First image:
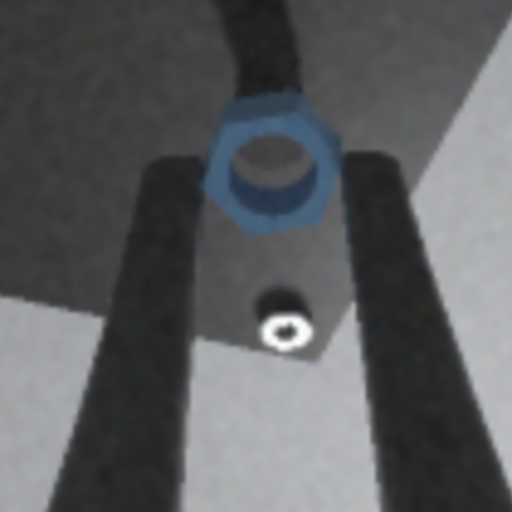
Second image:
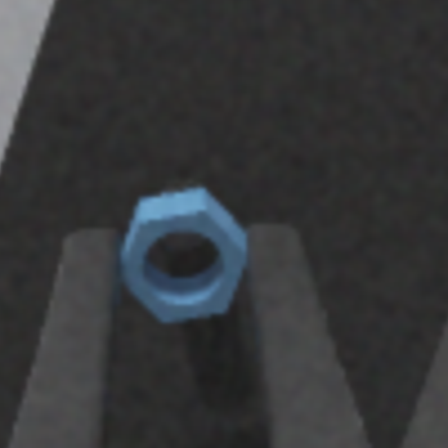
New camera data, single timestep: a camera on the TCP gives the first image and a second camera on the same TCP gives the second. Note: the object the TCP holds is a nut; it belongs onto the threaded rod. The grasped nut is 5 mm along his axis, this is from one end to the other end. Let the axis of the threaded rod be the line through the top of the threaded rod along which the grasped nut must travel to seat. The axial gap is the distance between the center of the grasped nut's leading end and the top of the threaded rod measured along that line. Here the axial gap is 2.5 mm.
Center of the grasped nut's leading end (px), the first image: [271, 149]
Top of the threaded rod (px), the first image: [271, 145]
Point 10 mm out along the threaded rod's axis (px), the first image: [274, 231]
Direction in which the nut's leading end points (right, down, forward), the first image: [-0.01, -0.40, 0.92]
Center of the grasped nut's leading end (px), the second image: [182, 242]
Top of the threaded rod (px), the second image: [182, 219]
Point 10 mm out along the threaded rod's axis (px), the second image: [182, 231]
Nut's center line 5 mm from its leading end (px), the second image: [183, 267]
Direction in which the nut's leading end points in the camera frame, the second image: [-0.01, -0.40, 0.92]
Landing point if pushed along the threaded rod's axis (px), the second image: [182, 239]
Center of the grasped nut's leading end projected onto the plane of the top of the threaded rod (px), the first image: [271, 128]
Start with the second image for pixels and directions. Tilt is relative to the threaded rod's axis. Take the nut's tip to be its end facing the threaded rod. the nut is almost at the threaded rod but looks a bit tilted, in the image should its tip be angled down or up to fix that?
its tip should be angled down.
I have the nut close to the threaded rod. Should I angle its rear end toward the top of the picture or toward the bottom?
Top
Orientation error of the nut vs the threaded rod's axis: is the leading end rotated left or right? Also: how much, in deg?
Left, 1°
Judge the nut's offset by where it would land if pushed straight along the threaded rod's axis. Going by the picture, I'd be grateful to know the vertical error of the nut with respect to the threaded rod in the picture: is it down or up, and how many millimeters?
Down, 1.8 mm
